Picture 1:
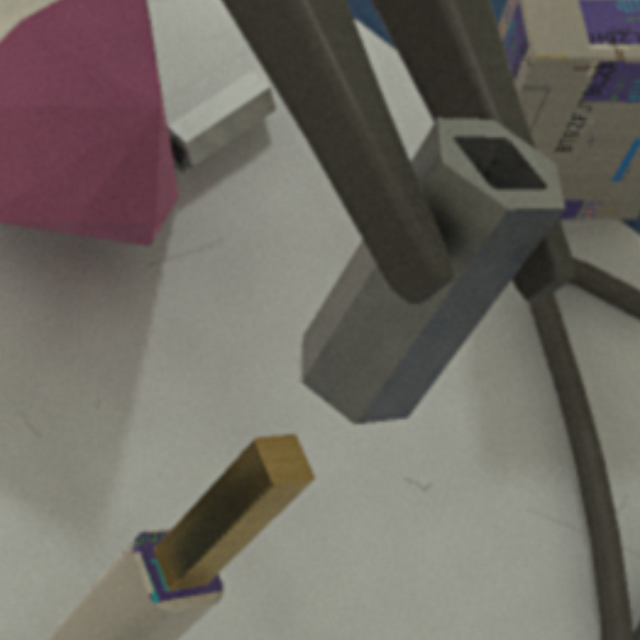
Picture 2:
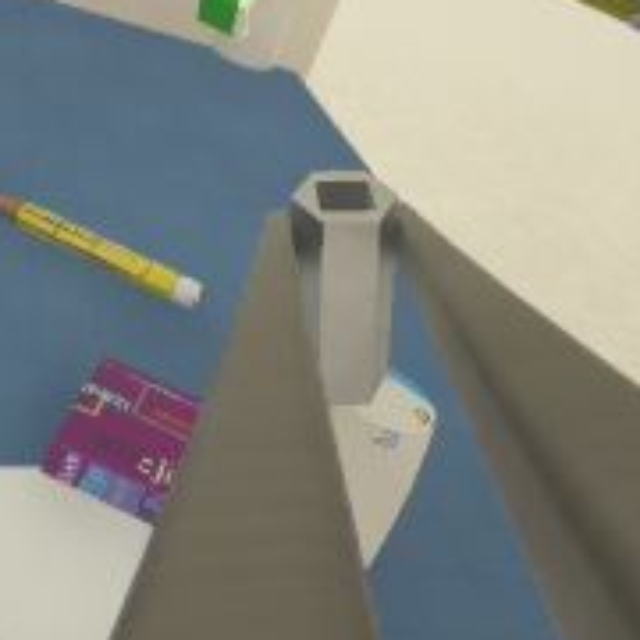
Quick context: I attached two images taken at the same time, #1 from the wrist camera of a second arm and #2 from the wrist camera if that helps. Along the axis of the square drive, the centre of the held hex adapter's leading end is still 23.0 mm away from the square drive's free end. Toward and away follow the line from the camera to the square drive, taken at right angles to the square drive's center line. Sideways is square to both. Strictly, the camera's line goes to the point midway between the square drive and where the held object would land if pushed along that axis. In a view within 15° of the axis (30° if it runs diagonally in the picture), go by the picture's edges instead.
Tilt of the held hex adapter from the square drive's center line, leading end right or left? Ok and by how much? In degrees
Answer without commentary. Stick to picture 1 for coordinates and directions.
Right, 8°
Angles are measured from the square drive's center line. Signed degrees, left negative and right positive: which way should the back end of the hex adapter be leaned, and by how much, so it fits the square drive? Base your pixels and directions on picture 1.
+8°
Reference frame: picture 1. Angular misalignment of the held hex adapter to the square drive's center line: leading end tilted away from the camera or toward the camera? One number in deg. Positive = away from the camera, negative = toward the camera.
-2
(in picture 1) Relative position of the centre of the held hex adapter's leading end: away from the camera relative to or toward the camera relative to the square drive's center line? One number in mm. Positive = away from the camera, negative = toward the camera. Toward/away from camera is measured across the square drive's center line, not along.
-8.1
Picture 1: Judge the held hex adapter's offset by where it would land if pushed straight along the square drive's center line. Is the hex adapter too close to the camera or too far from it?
Too close
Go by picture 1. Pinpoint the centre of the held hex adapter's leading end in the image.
(353, 379)
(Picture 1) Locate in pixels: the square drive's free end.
(284, 458)
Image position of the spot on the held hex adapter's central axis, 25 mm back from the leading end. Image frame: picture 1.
(481, 190)
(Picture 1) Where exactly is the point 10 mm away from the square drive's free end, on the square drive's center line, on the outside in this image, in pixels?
(329, 413)
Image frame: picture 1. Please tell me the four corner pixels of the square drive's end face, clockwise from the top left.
(252, 437), (295, 433), (316, 480), (273, 485)
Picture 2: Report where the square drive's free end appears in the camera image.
(291, 539)
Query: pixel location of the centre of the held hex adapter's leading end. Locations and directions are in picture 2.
(337, 375)
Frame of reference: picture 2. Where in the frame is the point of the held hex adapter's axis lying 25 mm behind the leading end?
(344, 217)
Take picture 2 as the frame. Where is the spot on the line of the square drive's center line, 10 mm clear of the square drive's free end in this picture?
(288, 478)
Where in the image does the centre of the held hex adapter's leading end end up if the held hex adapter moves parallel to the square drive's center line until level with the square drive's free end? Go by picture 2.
(341, 517)
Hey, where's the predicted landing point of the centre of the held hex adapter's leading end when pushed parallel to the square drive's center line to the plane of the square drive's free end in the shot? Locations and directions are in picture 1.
(244, 491)
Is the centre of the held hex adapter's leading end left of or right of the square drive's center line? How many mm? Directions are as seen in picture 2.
Right, 7.0 mm
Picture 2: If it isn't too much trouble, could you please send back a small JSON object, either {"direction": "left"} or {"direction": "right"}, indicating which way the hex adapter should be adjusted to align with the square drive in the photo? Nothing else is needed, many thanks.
{"direction": "left"}
